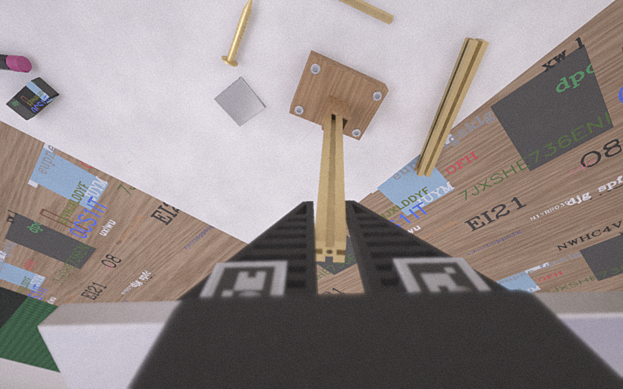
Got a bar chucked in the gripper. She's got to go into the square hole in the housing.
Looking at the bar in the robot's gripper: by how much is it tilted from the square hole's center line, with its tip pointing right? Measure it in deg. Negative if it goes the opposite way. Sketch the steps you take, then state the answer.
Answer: Tip at [333, 123]
50 mm back along its center line: [331, 170]
If it were straight, that would be at [336, 172]
The difference has a component of 4.6 px left
At about 2.23 px/mm, that's 4.6 / 2.23 = 2.1 mm
Its rear end leans asin(2.1 / 50) = 2° that way, so its tip points right
Answer: 2

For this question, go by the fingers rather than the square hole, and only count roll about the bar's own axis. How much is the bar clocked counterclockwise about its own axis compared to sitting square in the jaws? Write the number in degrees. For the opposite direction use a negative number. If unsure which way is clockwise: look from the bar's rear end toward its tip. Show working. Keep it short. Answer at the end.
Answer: Across its tip, its midline runs from [324, 123] to [341, 123]
Square in the fingers, that would run from [324, 123] to [341, 123]
So it's rolled about 0°
Answer: 0

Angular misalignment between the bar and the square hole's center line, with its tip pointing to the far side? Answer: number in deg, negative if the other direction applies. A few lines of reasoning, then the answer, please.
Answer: If it were straight, the bar would be seen about 26° from end-on
It's seen about 24° from end-on
Its rear end leans 26 - 24 = 2° to the near side, so its tip points to the far side
Answer: 2

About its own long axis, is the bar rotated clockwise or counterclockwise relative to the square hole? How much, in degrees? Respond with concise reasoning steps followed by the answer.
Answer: Across its tip, its midline runs from [324, 123] to [341, 123]
Matched to the square hole, that would run from [325, 120] to [340, 126]
So it's rolled about 23° counterclockwise
Answer: Counterclockwise, 23°

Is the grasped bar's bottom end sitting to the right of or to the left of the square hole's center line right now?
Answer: Left

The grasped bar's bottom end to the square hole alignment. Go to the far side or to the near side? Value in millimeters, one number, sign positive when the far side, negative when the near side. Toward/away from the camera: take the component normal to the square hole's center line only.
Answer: 1.3

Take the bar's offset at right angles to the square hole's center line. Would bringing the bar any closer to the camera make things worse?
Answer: Yes

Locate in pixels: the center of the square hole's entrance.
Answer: [336, 124]

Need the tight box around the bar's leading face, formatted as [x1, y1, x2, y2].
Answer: [324, 114, 342, 131]

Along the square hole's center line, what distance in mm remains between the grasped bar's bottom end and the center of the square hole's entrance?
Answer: 0.5 mm

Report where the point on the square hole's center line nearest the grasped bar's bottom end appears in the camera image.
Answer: [336, 125]

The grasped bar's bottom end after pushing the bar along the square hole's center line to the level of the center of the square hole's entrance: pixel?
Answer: [333, 122]
